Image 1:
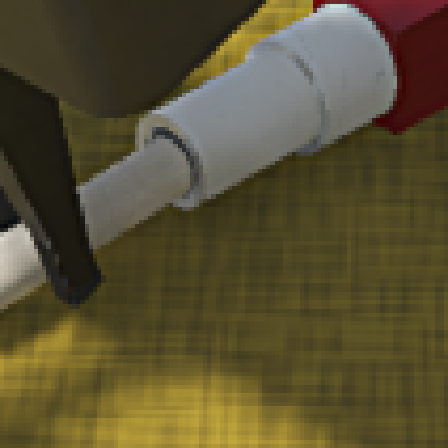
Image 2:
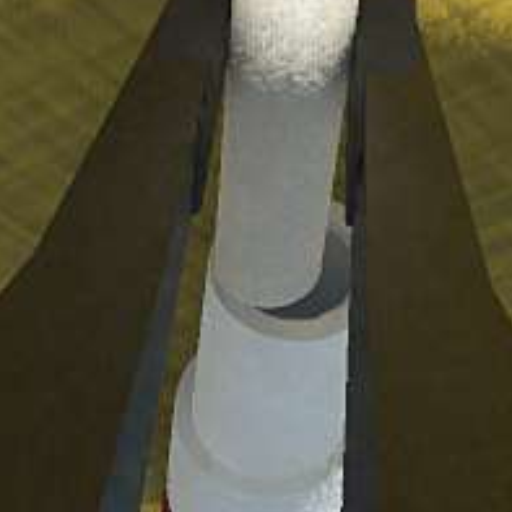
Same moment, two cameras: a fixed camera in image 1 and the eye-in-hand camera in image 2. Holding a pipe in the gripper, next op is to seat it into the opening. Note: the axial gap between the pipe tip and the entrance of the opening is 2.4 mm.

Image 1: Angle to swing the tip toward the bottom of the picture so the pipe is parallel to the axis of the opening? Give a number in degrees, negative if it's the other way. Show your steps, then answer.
Tip at (172, 165)
30 mm back along its center line: (50, 241)
If it were straight, that would be at (46, 234)
The difference has a component of 8.2 px toward the bottom of the picture
At about 5.73 px/mm, that's 8.2 / 5.73 = 1.4 mm
Its tail end leans asin(1.4 / 30) = 3° that way, so its tip points toward the top of the picture
=> 3
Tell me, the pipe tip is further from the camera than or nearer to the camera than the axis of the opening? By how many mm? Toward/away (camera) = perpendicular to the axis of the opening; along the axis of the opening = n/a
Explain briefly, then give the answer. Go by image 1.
Image 1: tip at (172, 165), opening at (170, 161)
Image 2: tip at (268, 262), opening at (297, 263)
Let g be the gap along the axis, d the offset away from image 1's camera, and s the offset downward in image 1
s ≈ 0.8 mm
In image 1 it looks 0.1 mm out along the axis: 0.84 g + 0.54 d = 0.1
In image 2 it looks -3.0 mm across the axis (right is positive): 0.68 d - 0.73 s = -3.0
Solving: g = 2.4 mm, d = -3.6 mm
=> Nearer, 3.6 mm
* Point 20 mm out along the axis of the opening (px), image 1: (87, 207)
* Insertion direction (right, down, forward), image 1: [0.73, -0.49, 0.47]
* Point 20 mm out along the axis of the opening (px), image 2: (319, 144)
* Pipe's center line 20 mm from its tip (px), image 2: (281, 134)
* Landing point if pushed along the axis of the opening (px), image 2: (265, 276)
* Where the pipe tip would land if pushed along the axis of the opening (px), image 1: (181, 160)
